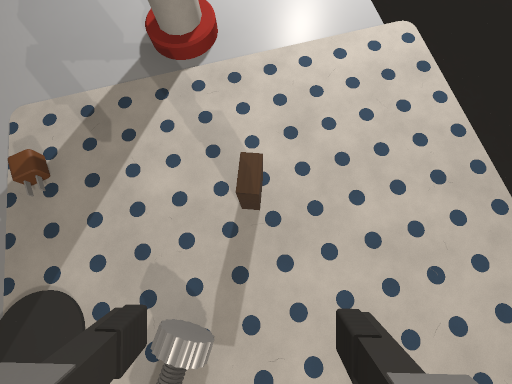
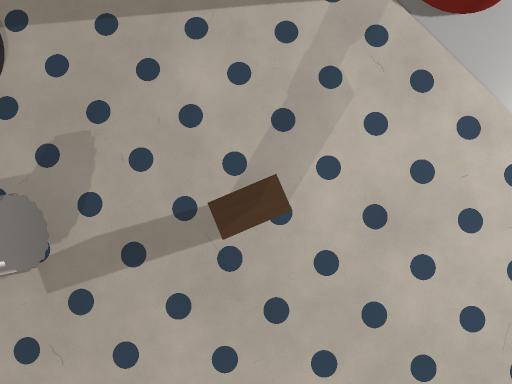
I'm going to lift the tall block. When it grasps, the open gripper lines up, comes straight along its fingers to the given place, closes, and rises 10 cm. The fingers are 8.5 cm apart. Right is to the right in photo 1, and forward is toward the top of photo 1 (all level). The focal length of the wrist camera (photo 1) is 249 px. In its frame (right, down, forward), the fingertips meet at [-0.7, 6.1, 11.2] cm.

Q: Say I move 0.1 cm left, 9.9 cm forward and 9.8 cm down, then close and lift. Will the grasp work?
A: Yes
